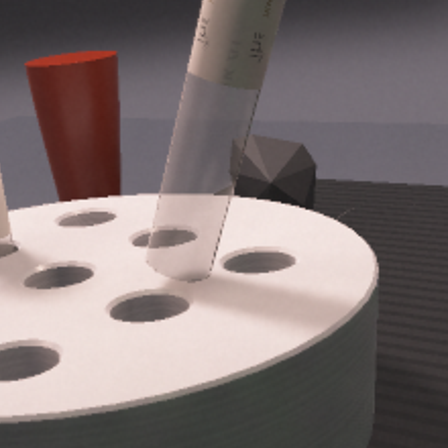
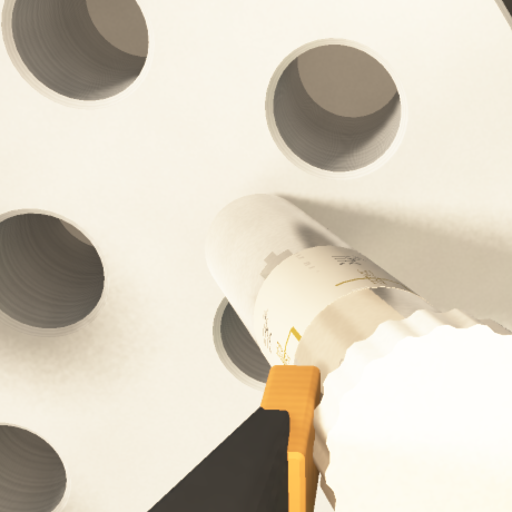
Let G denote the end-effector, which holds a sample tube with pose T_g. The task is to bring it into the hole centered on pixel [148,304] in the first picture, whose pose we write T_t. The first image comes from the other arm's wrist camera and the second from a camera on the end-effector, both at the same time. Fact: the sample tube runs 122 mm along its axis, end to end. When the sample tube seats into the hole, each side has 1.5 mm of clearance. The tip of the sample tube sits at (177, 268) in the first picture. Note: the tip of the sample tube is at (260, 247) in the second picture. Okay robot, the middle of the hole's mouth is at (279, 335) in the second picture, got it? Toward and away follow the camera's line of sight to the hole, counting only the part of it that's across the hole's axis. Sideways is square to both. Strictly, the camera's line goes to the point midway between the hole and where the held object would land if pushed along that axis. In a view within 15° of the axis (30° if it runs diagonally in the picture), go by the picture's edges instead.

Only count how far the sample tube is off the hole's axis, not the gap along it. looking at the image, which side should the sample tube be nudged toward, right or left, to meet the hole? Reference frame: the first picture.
left

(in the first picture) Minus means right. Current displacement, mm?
-10 mm
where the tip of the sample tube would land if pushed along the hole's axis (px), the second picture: (263, 241)

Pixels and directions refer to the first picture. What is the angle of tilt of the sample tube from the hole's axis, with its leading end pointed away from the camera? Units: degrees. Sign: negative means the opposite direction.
3.6

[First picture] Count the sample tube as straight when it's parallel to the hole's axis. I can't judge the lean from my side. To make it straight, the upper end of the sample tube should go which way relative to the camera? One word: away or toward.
away
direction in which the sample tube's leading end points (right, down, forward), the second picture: [-0.36, -0.27, 0.89]
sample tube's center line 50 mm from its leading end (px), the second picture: (311, 301)

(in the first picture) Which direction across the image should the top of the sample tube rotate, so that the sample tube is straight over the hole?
Left

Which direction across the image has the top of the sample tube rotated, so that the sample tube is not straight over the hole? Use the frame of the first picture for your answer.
Right
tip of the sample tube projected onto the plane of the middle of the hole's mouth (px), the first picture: (178, 281)
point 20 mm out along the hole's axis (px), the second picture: (268, 374)
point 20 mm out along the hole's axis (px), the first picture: (142, 243)

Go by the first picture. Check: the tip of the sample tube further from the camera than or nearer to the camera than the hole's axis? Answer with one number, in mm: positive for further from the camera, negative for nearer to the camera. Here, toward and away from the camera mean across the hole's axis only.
19

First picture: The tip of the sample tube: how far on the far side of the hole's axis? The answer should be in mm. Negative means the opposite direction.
19

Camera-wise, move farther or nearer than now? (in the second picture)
Farther

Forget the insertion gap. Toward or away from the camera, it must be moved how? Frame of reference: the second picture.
Away from the camera

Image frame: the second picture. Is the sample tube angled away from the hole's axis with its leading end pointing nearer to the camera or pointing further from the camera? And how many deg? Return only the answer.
further, 13.1°

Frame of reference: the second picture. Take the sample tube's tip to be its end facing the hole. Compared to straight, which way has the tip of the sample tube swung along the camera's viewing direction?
Away from the camera

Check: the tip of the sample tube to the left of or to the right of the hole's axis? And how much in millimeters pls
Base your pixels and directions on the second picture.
left, 9 mm
